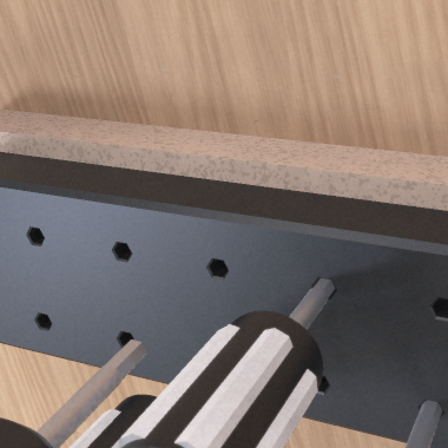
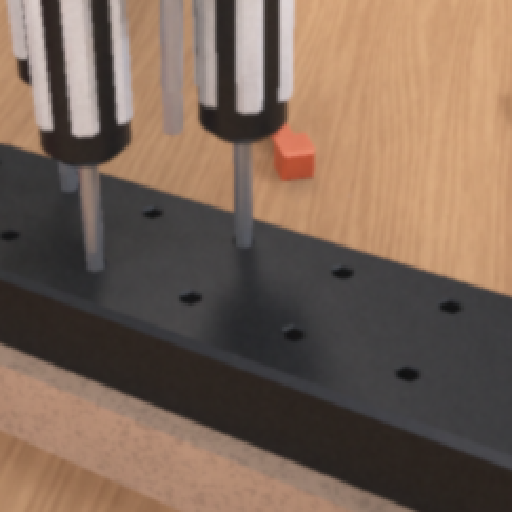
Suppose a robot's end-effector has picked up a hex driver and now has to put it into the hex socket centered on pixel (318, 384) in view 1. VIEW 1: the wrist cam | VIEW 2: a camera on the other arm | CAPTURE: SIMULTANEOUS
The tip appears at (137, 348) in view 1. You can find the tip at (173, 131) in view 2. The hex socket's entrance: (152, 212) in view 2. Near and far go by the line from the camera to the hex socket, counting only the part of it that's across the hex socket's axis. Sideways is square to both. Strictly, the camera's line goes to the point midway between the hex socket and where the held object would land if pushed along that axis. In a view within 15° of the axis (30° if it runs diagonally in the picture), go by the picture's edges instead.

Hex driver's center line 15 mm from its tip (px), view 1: (95, 390)
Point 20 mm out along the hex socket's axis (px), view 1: (290, 431)
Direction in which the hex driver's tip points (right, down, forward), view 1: [0.44, -0.40, 0.81]
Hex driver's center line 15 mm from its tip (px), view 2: (172, 63)
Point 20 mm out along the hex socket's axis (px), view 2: (149, 141)
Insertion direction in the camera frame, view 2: [0.04, 0.87, 0.49]
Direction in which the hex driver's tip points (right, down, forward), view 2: [0.02, 0.89, 0.46]
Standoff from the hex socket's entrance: 42.2 mm
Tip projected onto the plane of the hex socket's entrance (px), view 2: (179, 298)
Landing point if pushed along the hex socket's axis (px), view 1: (225, 264)
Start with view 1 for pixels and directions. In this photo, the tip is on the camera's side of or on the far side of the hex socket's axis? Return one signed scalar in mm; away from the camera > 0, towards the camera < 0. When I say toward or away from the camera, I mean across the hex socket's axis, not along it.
-9.7
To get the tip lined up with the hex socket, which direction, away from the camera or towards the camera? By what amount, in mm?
9.7 mm away
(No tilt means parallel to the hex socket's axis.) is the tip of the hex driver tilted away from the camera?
no
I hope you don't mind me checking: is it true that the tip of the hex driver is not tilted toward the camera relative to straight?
No
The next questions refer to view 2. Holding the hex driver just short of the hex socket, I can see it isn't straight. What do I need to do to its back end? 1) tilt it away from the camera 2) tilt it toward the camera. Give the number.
2
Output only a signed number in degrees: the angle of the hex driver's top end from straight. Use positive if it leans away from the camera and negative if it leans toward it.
2
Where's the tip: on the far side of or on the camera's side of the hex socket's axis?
Camera's side
